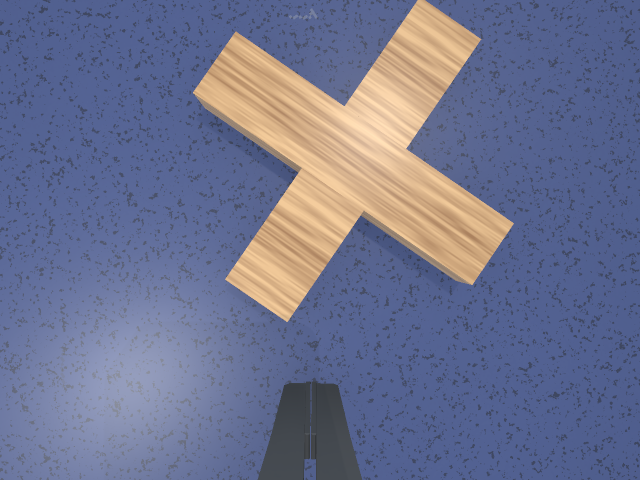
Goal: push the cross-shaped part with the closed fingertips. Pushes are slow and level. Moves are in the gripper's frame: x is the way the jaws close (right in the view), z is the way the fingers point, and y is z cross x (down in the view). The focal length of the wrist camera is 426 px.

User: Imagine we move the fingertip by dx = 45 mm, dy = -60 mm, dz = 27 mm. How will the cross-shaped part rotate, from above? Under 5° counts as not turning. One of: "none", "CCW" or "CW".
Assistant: CCW

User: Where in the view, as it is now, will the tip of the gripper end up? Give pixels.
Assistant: (501, 121)

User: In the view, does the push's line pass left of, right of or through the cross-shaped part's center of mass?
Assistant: Right of it

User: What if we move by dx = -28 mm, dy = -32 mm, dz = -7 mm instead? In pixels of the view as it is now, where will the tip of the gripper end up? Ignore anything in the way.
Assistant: (166, 290)
